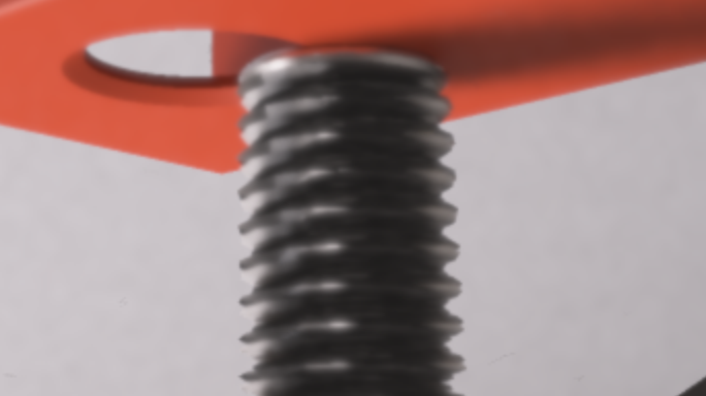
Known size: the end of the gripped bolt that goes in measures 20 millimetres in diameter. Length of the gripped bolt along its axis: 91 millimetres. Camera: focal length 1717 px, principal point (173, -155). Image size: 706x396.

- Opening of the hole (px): (197, 71)
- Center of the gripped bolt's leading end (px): (343, 71)
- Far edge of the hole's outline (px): (202, 101)
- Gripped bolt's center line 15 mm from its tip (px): (348, 235)
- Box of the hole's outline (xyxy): [83, 37, 311, 101]
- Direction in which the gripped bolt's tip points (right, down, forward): [0.01, -0.92, 0.40]
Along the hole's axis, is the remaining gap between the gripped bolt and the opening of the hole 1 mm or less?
Yes
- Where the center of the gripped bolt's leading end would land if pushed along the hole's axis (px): (343, 69)
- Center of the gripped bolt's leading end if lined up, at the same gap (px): (197, 73)
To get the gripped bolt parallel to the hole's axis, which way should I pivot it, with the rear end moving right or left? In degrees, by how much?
0°
